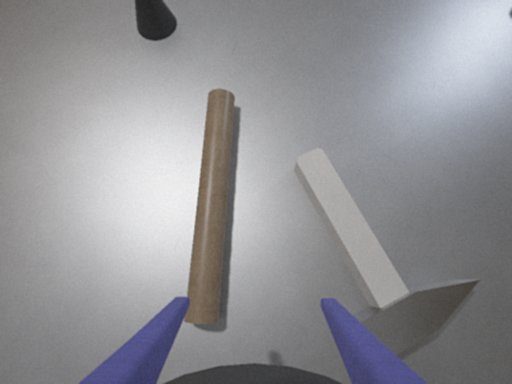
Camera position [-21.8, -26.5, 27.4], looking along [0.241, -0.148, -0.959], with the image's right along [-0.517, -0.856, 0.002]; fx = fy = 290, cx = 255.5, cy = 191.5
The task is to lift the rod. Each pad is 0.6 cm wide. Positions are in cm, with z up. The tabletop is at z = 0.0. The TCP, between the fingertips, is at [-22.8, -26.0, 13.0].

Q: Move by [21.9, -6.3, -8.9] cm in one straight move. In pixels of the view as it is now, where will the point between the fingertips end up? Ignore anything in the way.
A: [194, 53]

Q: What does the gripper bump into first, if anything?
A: Nothing

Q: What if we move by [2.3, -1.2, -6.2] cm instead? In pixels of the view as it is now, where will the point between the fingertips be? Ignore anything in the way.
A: [253, 254]

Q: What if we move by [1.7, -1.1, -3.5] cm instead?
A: [256, 261]
